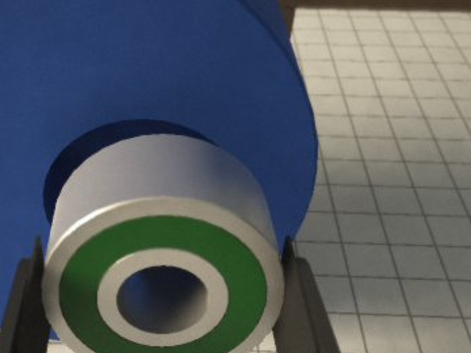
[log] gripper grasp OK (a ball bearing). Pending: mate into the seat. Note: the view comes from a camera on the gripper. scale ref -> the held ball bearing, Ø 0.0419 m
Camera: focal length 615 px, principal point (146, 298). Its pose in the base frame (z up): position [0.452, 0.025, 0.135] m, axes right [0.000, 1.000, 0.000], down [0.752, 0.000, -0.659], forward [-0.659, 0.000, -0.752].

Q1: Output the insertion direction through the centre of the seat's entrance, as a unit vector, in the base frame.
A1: [-1.00, 0.00, 0.00]

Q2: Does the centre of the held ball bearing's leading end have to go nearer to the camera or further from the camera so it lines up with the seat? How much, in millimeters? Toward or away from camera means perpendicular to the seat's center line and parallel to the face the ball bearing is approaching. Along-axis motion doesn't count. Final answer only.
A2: further, 4 mm

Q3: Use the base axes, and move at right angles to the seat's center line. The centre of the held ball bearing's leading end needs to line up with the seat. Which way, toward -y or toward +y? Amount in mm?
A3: -y, 4 mm

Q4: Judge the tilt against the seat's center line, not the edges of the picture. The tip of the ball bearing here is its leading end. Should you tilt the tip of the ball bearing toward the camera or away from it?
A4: toward

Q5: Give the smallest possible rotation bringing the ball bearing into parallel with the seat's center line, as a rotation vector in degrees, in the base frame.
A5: [0, 7, 0]

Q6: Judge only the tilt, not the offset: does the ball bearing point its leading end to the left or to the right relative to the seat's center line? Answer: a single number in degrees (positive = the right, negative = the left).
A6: 0

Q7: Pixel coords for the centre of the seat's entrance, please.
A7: (142, 206)

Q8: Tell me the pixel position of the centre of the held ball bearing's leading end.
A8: (161, 232)

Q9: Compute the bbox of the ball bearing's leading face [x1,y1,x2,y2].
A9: [53, 135, 269, 310]

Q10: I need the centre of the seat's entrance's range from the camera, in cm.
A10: 13.3 cm

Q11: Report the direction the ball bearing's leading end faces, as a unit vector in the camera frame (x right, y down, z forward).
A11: [0.01, -0.67, 0.74]

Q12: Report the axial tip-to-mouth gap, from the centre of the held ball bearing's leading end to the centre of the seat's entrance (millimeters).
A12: 13 mm

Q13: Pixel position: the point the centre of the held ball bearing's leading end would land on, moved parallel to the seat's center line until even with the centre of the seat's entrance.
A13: (160, 191)

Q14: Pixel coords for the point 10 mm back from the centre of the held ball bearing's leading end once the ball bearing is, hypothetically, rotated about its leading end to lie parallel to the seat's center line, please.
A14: (161, 269)
